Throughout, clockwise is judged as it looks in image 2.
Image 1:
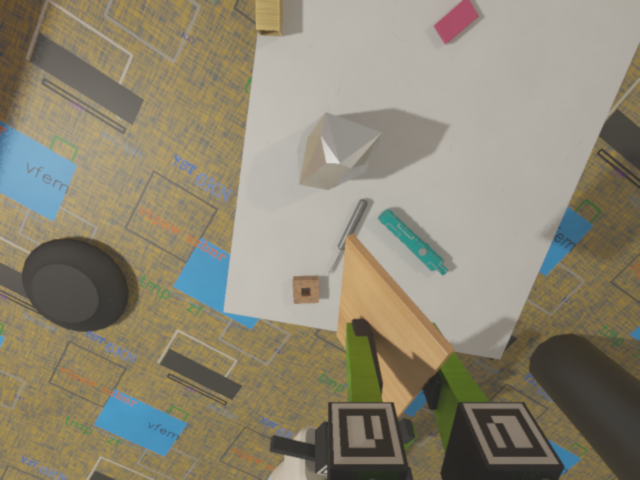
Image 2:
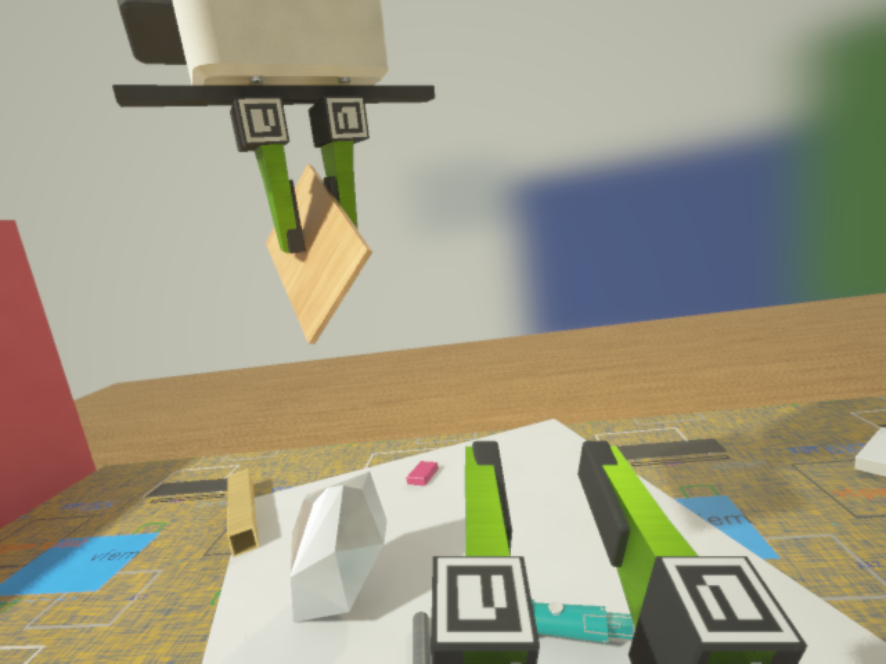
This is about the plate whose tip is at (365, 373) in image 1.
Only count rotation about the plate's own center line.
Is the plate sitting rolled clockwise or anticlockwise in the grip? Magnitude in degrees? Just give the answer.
Clockwise, 31°
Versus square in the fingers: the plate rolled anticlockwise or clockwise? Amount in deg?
Clockwise, 31°
